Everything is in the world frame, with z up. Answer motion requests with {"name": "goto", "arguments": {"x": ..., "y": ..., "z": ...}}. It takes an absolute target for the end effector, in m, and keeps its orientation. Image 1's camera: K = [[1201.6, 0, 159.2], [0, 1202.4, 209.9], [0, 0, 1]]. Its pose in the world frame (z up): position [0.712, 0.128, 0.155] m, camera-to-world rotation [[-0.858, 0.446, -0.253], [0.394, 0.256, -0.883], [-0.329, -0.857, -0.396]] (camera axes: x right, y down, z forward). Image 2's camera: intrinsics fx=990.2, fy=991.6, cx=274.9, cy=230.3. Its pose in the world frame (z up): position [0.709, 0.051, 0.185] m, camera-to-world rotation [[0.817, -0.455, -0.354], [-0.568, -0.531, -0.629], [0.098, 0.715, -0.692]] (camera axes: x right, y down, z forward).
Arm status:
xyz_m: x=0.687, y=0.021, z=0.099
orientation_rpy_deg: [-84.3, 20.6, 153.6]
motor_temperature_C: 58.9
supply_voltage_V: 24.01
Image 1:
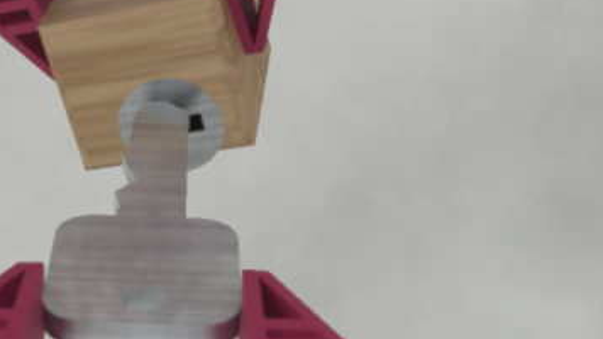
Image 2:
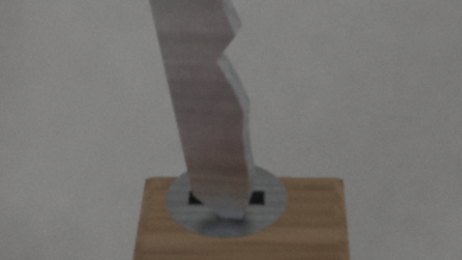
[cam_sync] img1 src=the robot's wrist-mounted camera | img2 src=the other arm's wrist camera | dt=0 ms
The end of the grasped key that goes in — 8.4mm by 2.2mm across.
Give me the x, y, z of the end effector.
x=0.687, y=0.021, z=0.099
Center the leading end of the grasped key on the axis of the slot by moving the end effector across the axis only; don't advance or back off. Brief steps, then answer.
Now at x=0.687, y=0.021, z=0.099
Move by x=-0.001, y=0.000, z=-0.003
x: 0.687 - 0.001 = 0.686
y: 0.021 + 0.000 = 0.021
z: 0.099 - 0.003 = 0.096
So: {"name": "goto", "arguments": {"x": 0.686, "y": 0.021, "z": 0.096}}
